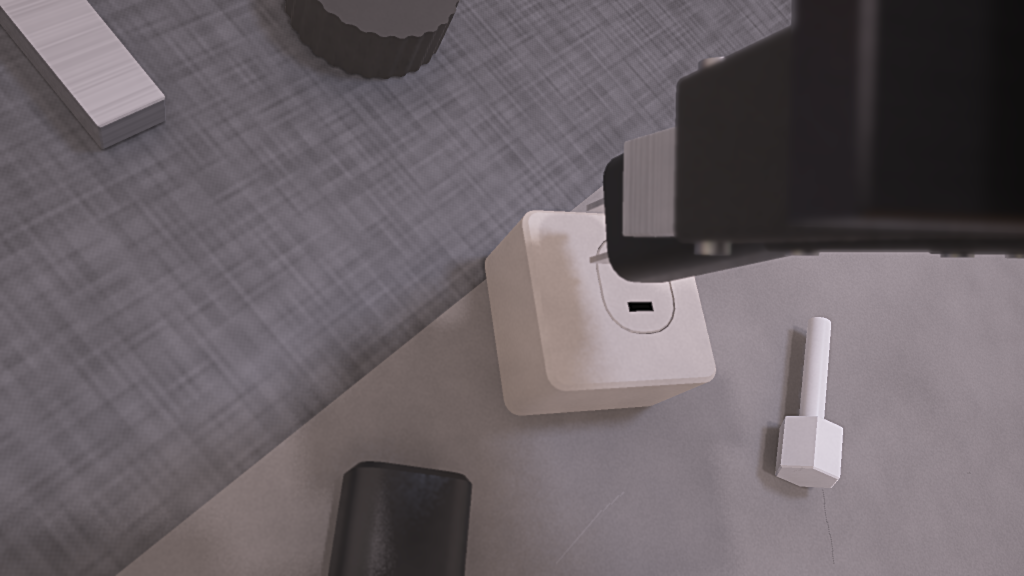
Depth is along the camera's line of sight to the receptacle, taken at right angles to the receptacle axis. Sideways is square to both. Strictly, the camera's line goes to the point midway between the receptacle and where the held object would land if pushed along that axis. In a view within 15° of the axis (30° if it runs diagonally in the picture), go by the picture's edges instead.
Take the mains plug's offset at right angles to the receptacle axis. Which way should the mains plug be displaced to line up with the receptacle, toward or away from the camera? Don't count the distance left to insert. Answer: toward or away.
away
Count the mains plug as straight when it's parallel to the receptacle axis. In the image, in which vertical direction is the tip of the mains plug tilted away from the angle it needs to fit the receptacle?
Up
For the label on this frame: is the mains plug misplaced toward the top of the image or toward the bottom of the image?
Top
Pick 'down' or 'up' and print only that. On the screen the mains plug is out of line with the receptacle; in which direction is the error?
up
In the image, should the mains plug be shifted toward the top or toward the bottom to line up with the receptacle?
Toward the bottom
